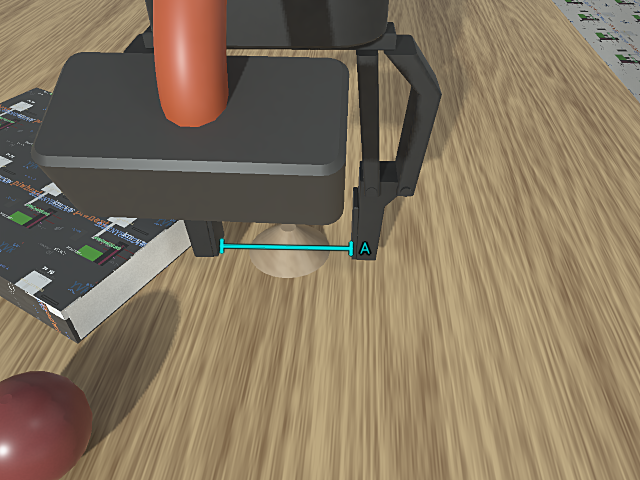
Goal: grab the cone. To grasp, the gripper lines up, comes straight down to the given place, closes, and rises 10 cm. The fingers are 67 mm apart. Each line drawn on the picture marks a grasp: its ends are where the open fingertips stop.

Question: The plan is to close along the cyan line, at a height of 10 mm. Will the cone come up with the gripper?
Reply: No
